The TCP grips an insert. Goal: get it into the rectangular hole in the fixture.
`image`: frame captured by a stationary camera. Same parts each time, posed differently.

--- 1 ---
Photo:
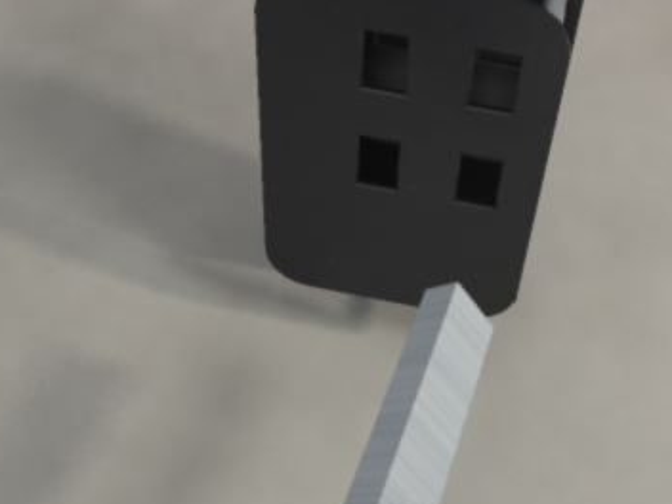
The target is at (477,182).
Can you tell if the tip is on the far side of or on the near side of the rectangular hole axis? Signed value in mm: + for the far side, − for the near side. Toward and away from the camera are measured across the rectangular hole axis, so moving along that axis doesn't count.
1

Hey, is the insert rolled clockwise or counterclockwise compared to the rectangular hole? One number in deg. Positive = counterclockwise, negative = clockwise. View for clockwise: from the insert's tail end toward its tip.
39

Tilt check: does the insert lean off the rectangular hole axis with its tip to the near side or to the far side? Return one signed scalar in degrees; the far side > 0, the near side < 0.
0

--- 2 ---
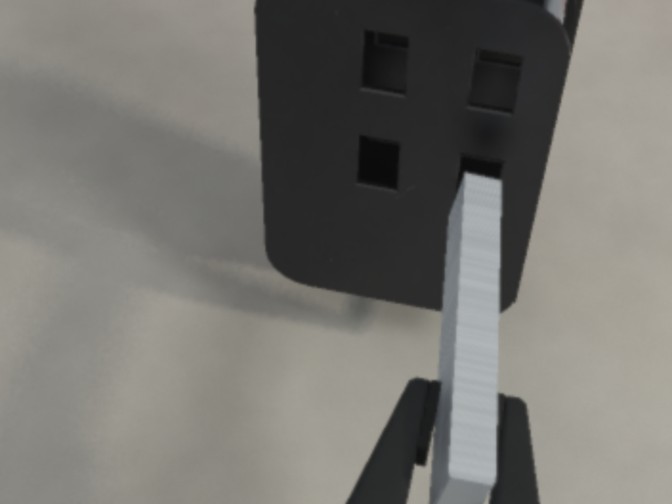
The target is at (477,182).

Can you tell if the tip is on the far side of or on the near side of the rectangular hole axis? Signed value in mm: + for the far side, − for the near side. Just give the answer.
-6

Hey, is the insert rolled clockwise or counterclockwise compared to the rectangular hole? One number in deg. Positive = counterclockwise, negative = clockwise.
-9

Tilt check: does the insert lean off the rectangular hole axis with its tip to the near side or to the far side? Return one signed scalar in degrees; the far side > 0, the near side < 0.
1

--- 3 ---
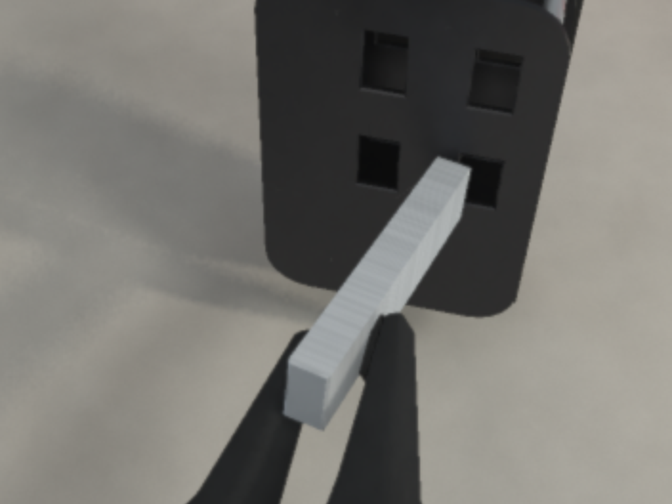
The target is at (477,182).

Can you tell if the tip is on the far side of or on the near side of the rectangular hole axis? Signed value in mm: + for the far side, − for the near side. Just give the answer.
1

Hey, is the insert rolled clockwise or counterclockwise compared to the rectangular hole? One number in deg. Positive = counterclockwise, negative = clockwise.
-1

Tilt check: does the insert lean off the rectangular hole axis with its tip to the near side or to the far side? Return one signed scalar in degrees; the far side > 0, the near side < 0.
10

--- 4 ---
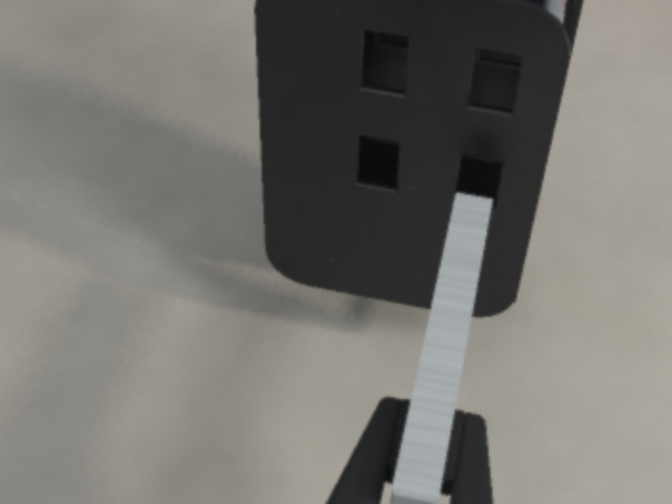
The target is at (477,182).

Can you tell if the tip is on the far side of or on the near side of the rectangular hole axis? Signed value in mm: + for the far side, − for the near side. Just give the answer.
0

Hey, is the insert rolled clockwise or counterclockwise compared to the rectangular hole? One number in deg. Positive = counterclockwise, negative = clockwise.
0

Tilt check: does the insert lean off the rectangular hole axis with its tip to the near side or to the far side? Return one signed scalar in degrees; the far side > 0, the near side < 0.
0

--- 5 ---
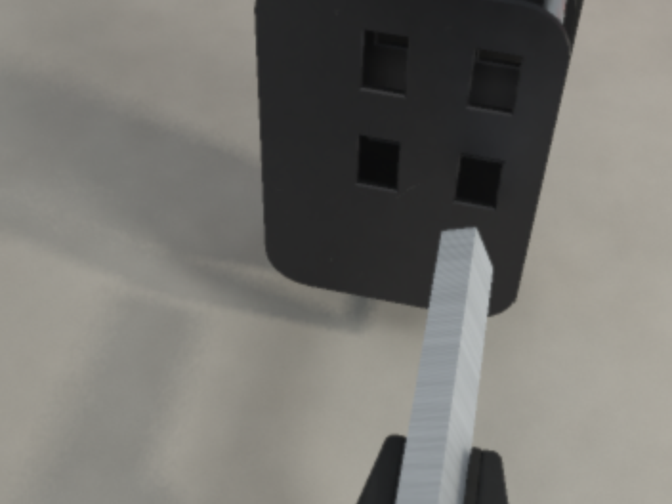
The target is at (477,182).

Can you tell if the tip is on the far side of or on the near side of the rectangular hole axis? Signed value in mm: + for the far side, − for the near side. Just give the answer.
11

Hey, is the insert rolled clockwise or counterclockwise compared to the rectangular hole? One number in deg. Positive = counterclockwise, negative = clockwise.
22

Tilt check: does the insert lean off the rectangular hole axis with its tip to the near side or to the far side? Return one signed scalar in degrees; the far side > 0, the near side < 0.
-1

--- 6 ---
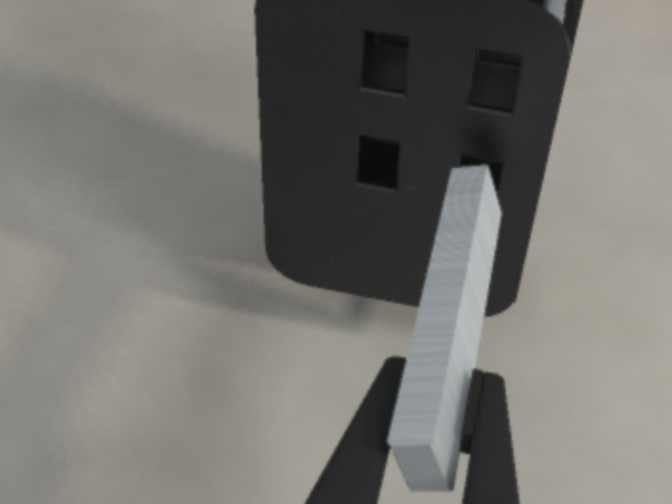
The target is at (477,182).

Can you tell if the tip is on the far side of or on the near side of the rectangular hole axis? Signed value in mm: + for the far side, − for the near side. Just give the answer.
-5

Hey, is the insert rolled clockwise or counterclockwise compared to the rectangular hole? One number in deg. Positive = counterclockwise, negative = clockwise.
20

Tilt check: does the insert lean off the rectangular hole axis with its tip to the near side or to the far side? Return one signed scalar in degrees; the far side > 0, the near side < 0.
4

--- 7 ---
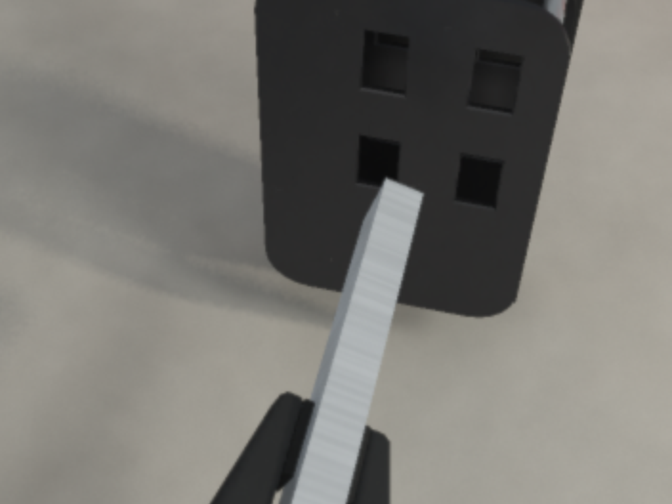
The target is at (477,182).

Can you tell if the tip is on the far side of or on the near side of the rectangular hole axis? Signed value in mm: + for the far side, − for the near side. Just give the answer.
-15

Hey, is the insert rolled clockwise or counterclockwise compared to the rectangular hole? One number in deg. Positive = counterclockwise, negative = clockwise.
-17

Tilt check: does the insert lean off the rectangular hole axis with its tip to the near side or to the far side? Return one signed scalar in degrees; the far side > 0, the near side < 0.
0

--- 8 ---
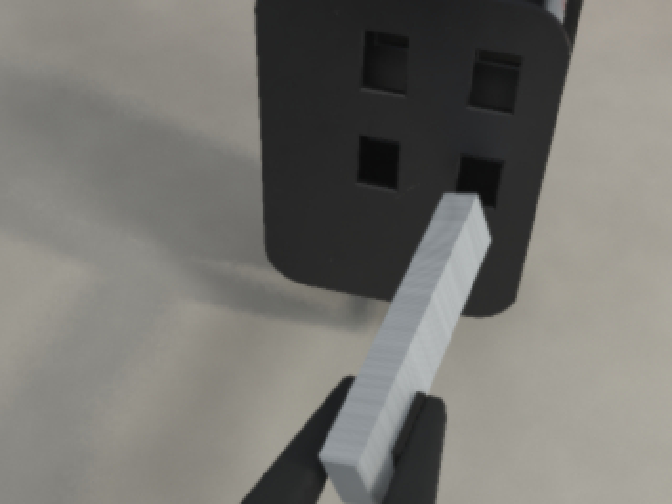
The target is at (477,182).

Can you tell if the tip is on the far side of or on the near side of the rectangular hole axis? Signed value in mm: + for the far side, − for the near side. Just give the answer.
6

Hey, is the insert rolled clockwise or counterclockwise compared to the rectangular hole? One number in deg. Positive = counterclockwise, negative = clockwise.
20

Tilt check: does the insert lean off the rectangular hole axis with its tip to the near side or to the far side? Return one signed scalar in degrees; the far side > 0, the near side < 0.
0
